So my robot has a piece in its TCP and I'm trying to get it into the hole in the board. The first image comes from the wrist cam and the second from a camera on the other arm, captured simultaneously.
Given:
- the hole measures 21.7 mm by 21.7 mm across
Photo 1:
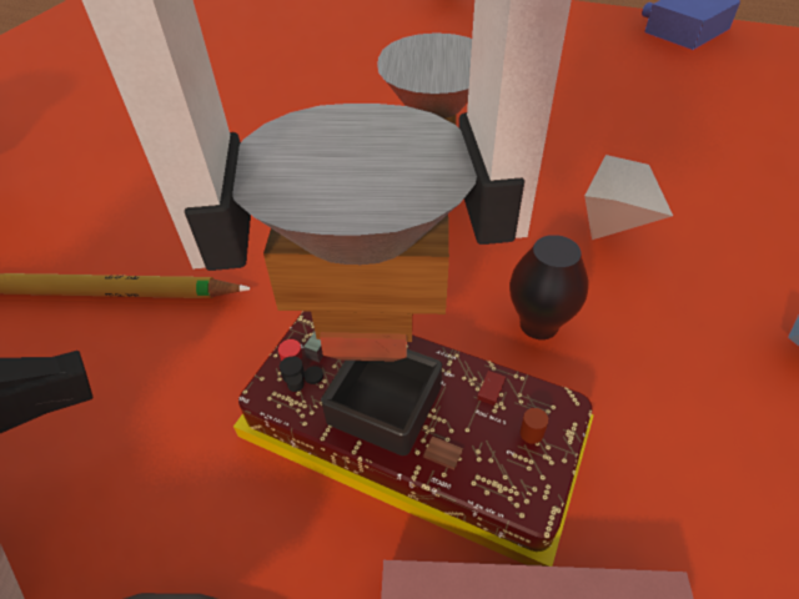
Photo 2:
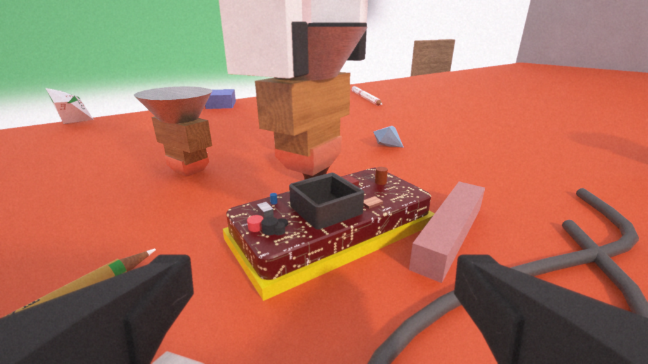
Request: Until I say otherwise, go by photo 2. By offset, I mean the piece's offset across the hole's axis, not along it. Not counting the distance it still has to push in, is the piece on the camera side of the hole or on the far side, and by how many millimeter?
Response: On the far side, 1.0 mm.
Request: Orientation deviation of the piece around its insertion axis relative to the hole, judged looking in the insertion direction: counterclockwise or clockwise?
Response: counterclockwise
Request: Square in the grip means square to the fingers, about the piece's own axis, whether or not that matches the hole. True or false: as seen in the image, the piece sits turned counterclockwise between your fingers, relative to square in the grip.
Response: False
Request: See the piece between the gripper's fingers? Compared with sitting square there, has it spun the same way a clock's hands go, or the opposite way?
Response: It has spun the same way as a clock's hands, by 9°.
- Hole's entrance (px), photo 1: [382, 380]
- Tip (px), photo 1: [369, 339]
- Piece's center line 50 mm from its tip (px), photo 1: [356, 193]
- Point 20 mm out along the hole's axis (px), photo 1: [379, 337]
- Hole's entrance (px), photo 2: [325, 187]
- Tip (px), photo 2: [309, 167]
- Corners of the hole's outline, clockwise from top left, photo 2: [294, 184], [331, 174], [358, 190], [318, 203]
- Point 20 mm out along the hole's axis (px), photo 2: [325, 147]
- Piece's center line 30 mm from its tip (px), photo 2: [307, 101]
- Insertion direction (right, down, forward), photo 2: [0.00, 0.90, 0.43]
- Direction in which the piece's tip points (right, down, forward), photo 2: [0.01, 0.91, 0.42]
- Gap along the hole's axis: 10.2 mm
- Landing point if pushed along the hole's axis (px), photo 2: [309, 186]
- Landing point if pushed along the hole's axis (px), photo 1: [371, 360]
